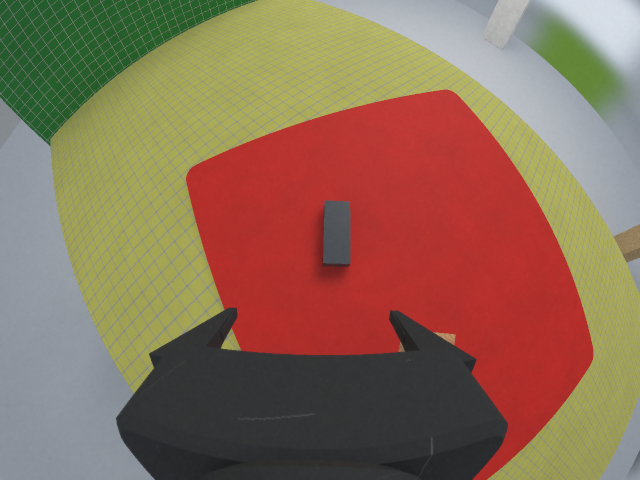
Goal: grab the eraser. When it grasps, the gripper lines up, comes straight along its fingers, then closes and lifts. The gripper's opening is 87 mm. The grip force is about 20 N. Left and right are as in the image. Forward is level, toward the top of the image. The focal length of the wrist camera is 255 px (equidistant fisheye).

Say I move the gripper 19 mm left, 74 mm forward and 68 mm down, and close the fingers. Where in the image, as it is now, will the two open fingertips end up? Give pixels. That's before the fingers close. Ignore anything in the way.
(244, 229) and (341, 231)

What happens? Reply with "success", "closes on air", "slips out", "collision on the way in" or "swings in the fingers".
collision on the way in

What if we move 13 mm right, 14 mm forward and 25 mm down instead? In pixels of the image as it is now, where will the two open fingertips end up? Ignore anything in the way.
(267, 293) and (396, 294)

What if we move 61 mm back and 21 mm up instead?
(226, 425) and (400, 427)

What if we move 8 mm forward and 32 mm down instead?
(250, 302) and (376, 304)

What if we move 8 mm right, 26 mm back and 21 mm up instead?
(239, 364) and (417, 363)
